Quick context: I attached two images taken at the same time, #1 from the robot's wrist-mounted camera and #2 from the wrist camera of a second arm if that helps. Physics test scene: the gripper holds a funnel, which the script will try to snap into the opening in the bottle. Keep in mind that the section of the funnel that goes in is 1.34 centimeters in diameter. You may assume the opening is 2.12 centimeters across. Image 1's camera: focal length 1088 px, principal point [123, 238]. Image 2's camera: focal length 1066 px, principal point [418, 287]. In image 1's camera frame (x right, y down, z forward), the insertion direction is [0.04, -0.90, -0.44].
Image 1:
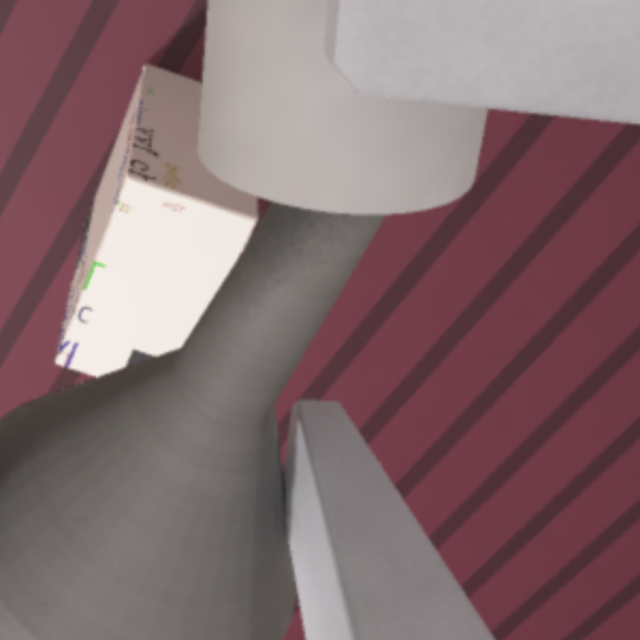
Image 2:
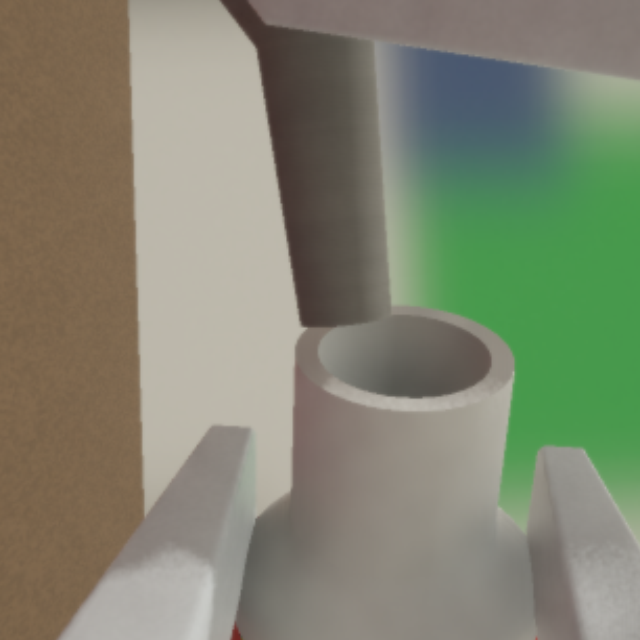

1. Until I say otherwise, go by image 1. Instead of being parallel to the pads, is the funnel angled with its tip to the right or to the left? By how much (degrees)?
19° right
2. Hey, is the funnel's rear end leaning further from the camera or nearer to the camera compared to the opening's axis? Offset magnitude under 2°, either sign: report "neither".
Further
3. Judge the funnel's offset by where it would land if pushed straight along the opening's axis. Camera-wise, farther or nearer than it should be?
Farther
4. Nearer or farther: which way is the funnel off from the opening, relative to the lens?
Farther
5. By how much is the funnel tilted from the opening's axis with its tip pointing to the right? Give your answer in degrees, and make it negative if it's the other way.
21
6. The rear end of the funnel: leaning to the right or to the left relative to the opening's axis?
Left
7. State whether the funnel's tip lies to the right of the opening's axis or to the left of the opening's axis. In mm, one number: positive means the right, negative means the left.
1.6
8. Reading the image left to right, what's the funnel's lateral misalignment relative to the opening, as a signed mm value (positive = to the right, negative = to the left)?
+1.6 mm
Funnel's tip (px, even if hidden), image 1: [346, 181]
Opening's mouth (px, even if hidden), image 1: [333, 157]
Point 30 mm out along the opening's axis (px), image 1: [300, 409]
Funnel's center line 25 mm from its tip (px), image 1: [247, 343]
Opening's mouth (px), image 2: [405, 353]
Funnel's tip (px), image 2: [346, 320]
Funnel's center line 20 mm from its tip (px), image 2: [326, 147]
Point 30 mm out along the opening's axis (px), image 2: [423, 112]
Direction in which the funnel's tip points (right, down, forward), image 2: [0.11, 0.99, 0.09]
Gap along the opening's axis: 5.6 mm
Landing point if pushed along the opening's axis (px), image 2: [344, 362]
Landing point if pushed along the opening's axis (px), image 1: [352, 132]
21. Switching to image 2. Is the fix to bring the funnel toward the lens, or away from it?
Away from the lens, 3.1 mm.
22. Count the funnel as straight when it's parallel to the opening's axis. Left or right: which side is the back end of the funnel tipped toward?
Left
